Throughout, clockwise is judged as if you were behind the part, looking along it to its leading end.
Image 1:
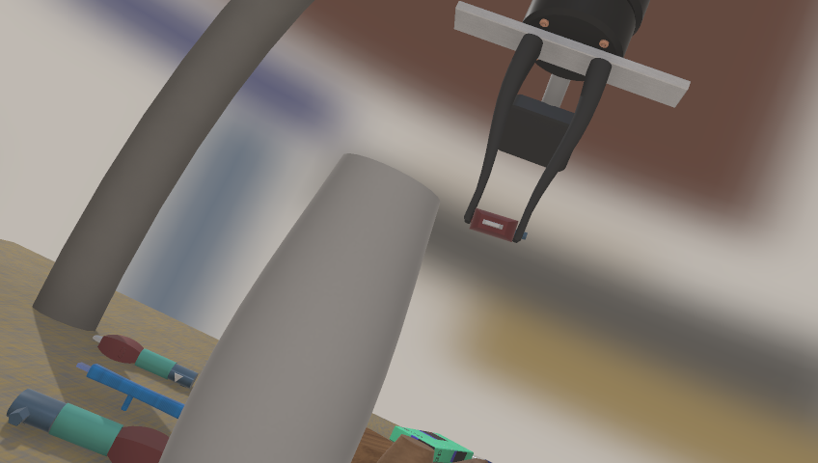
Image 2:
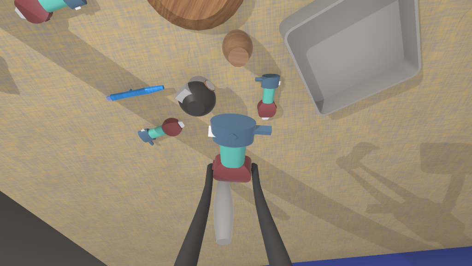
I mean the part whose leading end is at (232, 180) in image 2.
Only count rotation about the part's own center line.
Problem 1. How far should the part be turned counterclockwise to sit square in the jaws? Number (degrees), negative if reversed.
5
